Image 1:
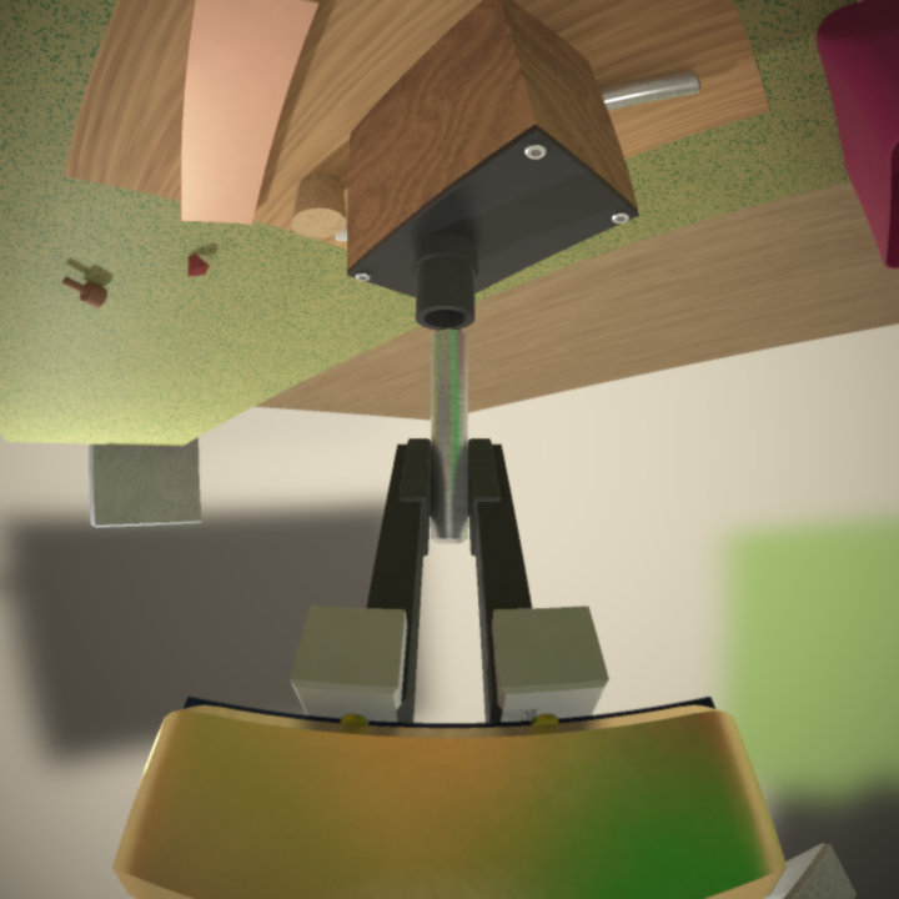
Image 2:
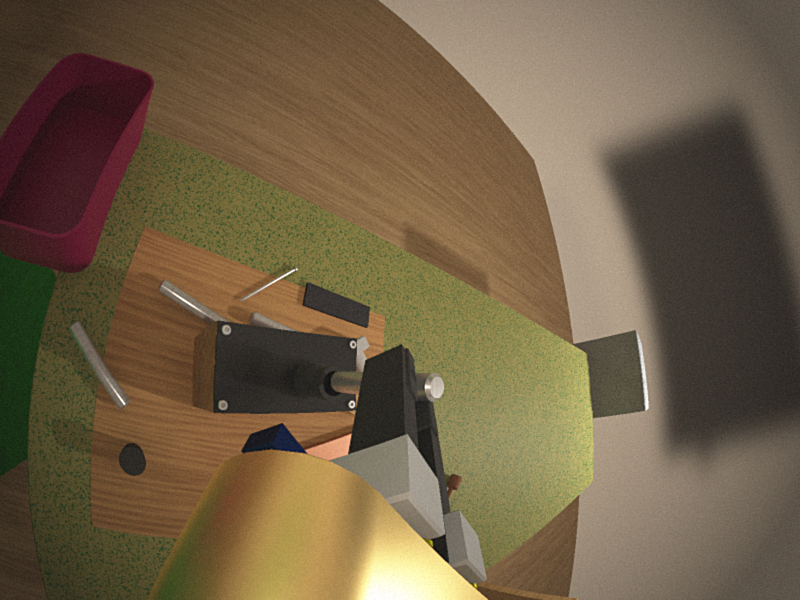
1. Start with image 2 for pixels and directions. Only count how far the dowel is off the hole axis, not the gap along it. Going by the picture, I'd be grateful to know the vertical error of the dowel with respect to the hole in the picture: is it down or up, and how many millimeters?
Up, 2 mm
